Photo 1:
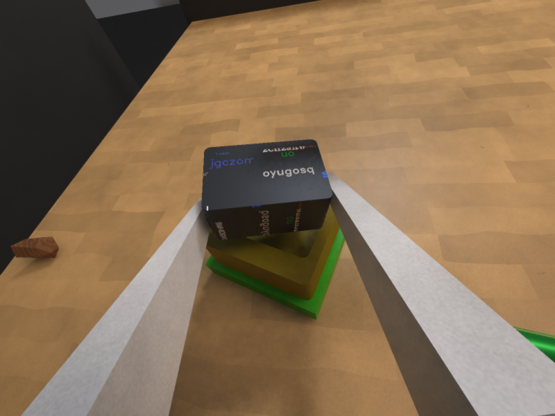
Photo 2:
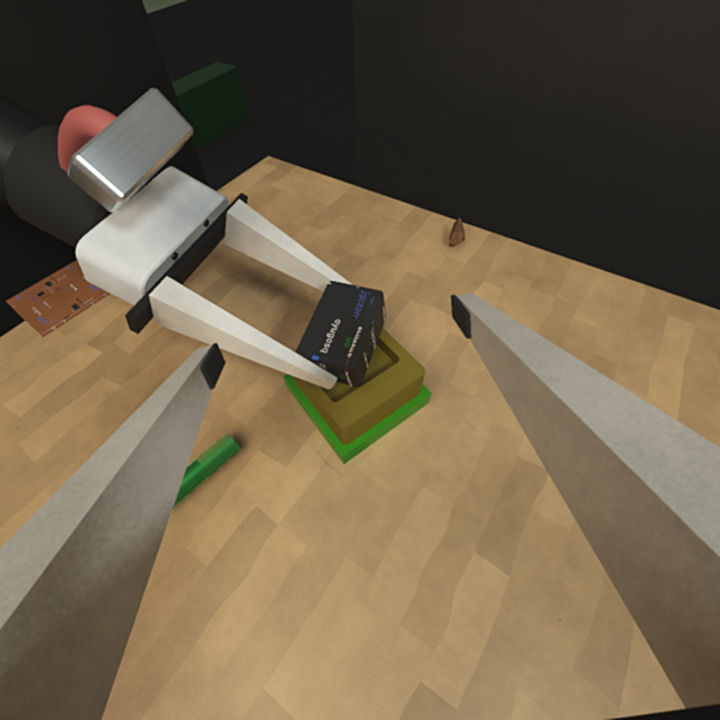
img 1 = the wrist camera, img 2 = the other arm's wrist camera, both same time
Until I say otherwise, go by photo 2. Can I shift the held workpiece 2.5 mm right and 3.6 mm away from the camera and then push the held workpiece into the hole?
No. That move goes the wrong way. Tilt the held workpiece's back end 7° right and 7° away from the camera, pivoting on its leading end. Twist it 33° clockwise, as seen from its back end. Move the held workpiece 2.5 mm right and 3.6 mm toward the camera. Then slide it straight in.

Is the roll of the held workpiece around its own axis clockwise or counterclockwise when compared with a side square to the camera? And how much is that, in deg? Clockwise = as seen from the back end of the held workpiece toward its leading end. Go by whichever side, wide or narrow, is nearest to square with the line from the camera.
Clockwise, 36°

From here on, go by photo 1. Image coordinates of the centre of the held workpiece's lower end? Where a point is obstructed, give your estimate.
x=266, y=204

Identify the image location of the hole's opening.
x=274, y=216

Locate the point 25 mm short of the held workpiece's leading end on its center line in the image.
x=264, y=175

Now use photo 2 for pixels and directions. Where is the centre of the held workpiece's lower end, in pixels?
x=347, y=343

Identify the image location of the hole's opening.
x=351, y=362

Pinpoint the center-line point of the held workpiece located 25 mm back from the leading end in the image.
x=341, y=324

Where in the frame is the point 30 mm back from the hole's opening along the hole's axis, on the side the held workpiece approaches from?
x=350, y=337

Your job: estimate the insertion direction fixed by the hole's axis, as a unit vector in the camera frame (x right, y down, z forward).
[0.03, 0.58, 0.82]

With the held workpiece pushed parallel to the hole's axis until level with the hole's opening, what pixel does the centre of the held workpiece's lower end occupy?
x=348, y=358

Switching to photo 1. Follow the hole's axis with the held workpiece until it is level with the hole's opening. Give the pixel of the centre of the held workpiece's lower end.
x=271, y=221

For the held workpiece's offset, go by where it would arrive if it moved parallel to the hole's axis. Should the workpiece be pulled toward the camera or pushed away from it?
pushed

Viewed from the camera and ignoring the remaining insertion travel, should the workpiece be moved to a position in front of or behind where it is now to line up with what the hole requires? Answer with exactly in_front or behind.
behind
